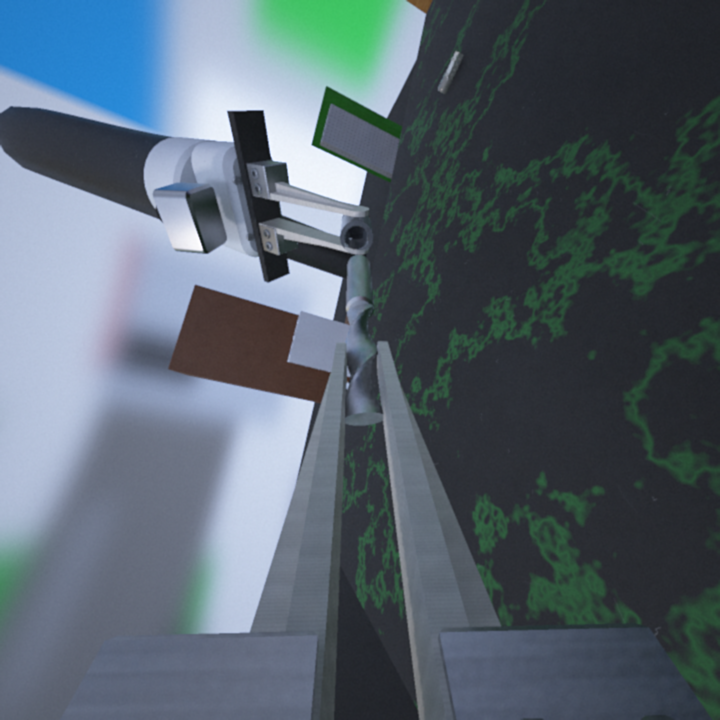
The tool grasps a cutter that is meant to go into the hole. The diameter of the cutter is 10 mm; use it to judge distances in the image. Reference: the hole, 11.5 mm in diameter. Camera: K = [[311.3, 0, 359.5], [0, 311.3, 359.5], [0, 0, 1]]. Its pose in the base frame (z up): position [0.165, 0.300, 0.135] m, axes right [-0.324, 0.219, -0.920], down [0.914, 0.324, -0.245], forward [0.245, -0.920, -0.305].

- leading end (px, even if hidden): (358, 264)
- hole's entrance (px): (356, 238)
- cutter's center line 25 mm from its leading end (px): (359, 290)
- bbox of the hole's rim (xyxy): [345, 226, 367, 249]
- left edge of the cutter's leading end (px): (349, 265)
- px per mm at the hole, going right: 2.0
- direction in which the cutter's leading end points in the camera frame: [-0.02, -0.64, 0.77]
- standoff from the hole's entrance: 27.3 mm
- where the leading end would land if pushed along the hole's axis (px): (357, 243)
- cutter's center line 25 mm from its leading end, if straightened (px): (359, 290)
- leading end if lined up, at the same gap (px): (357, 258)

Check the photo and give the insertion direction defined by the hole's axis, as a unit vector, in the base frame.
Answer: [-0.39, -0.92, -0.06]

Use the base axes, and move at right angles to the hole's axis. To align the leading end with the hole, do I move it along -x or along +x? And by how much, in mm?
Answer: 2.2 mm -x

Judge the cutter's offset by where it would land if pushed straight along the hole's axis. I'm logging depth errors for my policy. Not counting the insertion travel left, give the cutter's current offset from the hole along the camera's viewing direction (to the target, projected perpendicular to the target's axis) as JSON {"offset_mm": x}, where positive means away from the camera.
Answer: {"offset_mm": 2.9}

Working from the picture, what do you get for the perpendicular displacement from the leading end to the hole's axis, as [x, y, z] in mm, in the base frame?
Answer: [-2.2, 0.8, 1.8]

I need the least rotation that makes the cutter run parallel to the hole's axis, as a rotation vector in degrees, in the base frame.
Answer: [0, 0, 0]

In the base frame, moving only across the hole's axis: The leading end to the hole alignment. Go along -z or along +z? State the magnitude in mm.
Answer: 1.8 mm +z
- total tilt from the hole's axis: 0°
